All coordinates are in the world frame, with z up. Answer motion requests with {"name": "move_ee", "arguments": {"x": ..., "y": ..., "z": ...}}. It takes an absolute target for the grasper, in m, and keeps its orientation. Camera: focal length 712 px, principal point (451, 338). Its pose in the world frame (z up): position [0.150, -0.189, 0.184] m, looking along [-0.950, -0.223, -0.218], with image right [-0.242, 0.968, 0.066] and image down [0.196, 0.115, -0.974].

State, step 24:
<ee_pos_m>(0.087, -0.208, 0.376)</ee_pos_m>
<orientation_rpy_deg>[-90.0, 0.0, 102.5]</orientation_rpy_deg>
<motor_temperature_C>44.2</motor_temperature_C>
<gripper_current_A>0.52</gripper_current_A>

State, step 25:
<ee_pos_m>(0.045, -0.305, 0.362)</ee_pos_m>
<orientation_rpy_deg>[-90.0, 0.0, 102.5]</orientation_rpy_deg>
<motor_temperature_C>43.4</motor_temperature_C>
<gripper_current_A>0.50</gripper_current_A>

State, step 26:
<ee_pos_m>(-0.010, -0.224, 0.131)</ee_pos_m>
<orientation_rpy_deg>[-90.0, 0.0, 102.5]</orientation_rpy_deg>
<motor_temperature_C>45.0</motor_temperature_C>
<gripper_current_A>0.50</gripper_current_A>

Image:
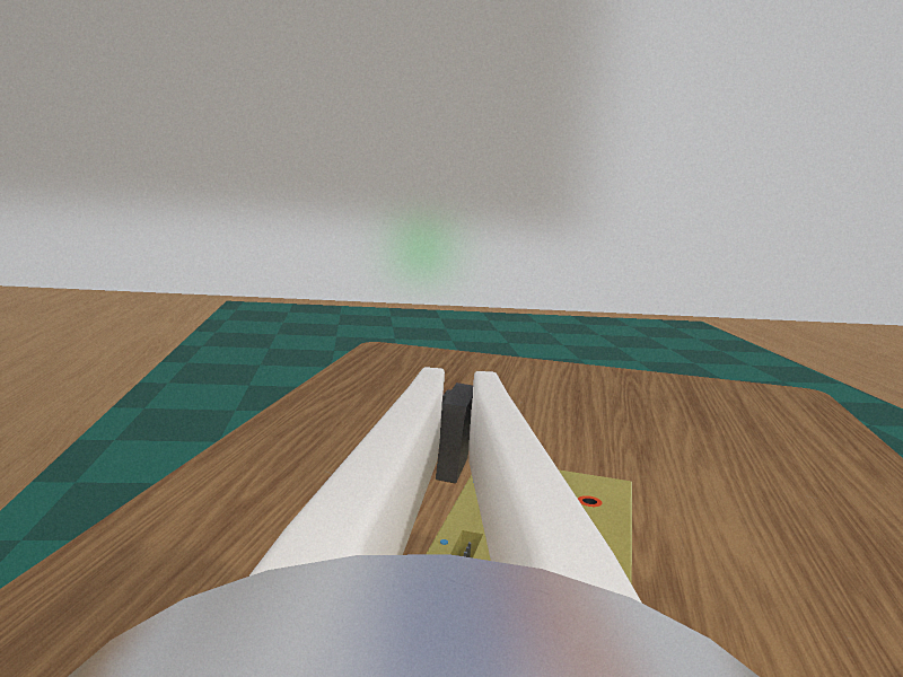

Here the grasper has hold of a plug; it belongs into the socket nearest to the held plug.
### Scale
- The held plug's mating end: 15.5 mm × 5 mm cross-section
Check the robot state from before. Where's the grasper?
(-0.010, -0.224, 0.131)
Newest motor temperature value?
45.0 C
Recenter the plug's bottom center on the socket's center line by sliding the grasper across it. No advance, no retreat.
{"name": "move_ee", "arguments": {"x": -0.012, "y": -0.220, "z": 0.131}}
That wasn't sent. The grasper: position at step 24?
(0.087, -0.208, 0.376)
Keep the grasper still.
{"name": "move_ee", "arguments": {"x": -0.010, "y": -0.224, "z": 0.131}}
